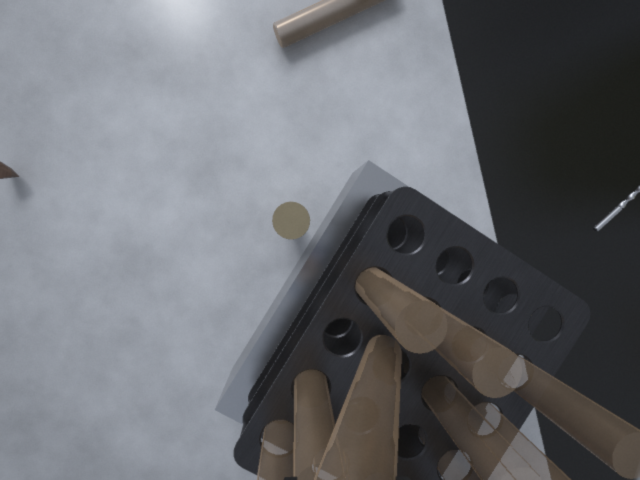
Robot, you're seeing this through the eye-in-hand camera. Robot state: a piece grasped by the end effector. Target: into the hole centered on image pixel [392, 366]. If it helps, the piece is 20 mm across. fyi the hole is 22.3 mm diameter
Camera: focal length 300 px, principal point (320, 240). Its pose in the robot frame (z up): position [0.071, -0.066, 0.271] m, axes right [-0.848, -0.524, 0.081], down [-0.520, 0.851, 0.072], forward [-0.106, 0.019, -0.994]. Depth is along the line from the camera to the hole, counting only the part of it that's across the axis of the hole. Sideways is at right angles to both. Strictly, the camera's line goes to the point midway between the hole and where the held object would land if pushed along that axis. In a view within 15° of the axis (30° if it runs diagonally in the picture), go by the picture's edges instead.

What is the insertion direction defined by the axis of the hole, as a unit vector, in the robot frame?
[0.00, 0.00, -1.00]
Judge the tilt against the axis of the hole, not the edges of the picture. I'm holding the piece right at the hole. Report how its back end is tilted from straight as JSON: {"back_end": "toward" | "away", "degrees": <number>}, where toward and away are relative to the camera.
{"back_end": "toward", "degrees": 16}
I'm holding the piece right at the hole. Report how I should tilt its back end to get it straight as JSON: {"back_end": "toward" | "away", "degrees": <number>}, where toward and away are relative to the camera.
{"back_end": "away", "degrees": 16}
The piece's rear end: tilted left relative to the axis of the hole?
yes
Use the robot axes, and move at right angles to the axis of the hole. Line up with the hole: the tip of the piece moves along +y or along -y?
+y
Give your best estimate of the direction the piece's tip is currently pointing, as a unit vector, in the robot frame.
[-0.35, -0.11, -0.93]
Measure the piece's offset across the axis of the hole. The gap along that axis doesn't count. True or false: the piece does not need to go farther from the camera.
False
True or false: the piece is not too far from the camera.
True
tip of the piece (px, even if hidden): (383, 351)
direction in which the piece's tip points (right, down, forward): [0.28, 0.02, 0.96]
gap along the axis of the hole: 6.3 mm
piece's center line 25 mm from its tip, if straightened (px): (398, 374)
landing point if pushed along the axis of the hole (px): (380, 347)
